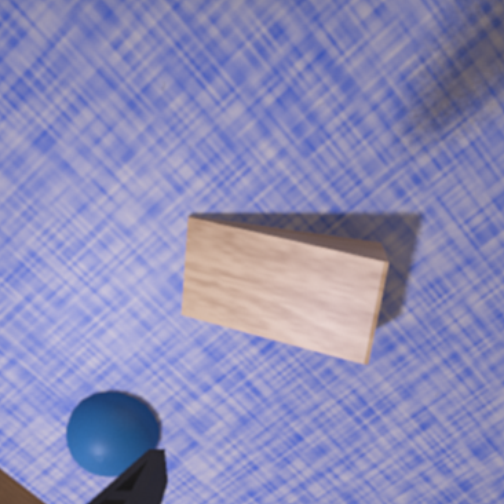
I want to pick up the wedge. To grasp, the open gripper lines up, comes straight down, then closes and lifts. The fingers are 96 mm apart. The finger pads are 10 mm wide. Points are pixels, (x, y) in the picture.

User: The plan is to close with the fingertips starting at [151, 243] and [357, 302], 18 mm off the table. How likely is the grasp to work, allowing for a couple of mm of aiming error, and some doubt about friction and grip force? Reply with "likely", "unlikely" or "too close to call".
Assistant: unlikely
